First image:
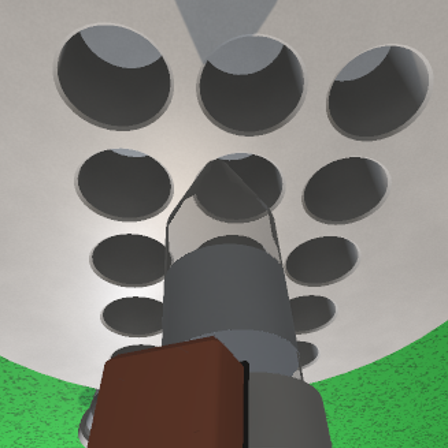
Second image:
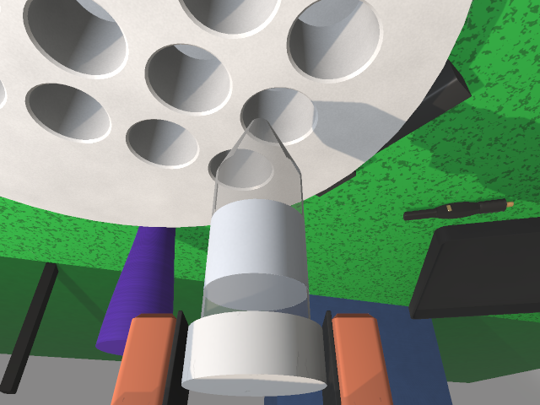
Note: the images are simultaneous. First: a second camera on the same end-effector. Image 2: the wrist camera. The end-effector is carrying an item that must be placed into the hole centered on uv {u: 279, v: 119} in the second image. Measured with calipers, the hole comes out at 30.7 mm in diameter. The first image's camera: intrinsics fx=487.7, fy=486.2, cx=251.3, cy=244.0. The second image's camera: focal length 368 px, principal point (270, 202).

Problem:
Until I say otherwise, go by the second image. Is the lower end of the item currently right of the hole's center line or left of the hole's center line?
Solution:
left
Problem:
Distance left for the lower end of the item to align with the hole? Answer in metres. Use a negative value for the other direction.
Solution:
-0.0073
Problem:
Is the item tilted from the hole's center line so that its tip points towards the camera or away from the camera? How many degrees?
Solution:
0 deg
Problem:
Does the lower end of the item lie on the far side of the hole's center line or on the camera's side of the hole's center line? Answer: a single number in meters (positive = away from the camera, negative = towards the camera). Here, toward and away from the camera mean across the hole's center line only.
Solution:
-0.0158
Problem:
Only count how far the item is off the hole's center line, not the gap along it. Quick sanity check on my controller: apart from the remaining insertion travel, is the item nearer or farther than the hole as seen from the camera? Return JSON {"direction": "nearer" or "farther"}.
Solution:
{"direction": "nearer"}
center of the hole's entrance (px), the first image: (252, 89)
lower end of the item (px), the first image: (216, 169)
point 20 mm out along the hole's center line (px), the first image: (259, 128)
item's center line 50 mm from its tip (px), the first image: (227, 317)
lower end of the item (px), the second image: (260, 125)
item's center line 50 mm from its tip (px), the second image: (257, 253)
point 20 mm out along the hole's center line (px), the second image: (279, 155)
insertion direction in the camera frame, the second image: [0.00, -0.83, 0.57]
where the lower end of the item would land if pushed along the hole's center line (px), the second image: (260, 88)
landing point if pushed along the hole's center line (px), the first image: (213, 128)
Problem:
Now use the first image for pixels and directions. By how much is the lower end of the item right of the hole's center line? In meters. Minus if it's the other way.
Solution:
-0.0131
